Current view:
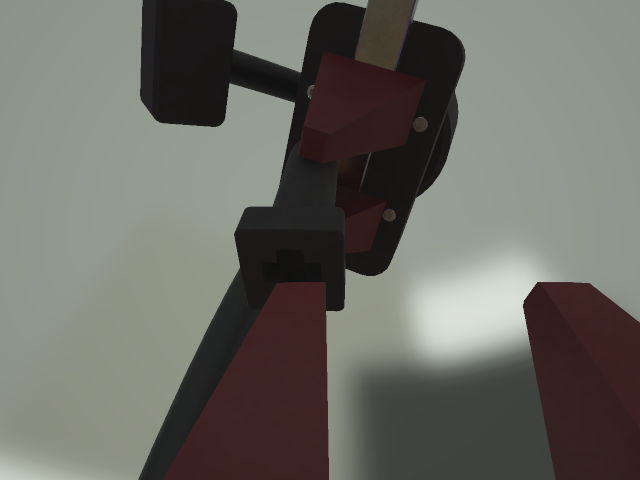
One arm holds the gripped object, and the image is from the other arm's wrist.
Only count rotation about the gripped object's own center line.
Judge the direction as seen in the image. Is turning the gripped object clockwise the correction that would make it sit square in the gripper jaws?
yes
